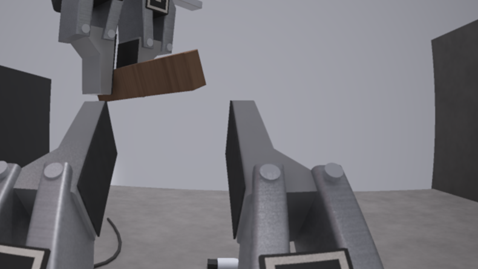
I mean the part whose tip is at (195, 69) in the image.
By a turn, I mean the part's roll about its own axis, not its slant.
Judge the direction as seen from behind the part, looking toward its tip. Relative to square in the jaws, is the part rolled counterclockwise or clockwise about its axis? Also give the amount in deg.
Clockwise, 22°
